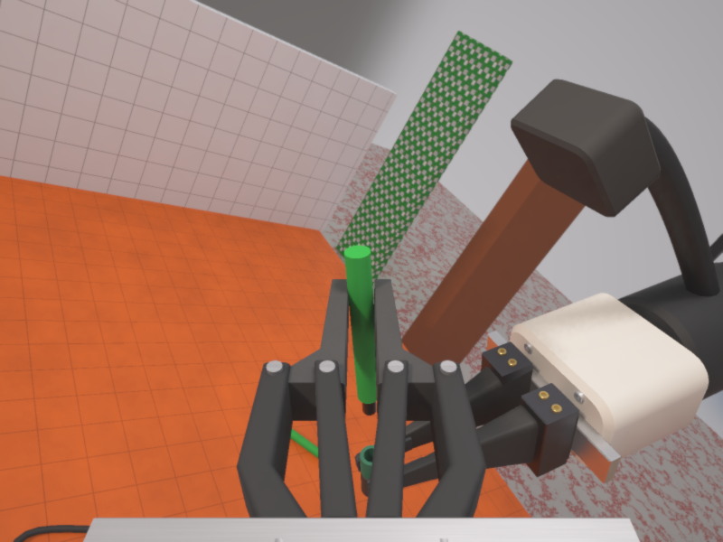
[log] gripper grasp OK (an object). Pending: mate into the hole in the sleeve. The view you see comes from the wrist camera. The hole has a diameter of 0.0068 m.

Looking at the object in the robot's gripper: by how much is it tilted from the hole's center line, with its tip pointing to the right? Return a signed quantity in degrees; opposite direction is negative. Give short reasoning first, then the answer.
Tip at (369, 410)
50 mm back along its center line: (362, 314)
If it were straight, that would be at (368, 318)
The difference has a component of 6.0 px to the left
At about 2.73 px/mm, that's 6.0 / 2.73 = 2.2 mm
Its back end leans asin(2.2 / 50) = 3° that way, so its tip points to the right
Final answer: 3
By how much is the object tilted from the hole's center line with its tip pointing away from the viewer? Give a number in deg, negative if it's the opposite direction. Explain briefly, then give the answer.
Tip at (369, 410)
50 mm back along its center line: (362, 314)
If it were straight, that would be at (368, 318)
The difference has a component of 4.1 px away from the viewer
At about 1.74 px/mm, that's 4.1 / 1.74 = 2.4 mm
Its back end leans asin(2.4 / 50) = 3° that way, so its tip points toward the viewer
Final answer: -3
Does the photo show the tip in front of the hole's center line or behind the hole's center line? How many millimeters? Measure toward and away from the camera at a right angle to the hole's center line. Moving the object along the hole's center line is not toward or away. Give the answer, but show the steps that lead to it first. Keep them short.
Tip at (369, 410), hole at (371, 455)
Gap along the axis ≈ 13.5 mm
Pushed straight in, it lands at (369, 431)
Its miss has a component of 23.9 px away from the viewer
Scale that way ≈ 1.99 px/mm
Offset = 23.9 / 1.99 = 12.0 mm
Final answer: Behind, 12.0 mm
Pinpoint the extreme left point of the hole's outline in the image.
(363, 455)
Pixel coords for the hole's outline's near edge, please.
(371, 462)
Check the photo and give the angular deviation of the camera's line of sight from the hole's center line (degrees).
36 degrees
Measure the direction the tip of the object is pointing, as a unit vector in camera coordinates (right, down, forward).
[0.06, 0.85, 0.52]
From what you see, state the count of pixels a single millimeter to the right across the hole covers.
2.4
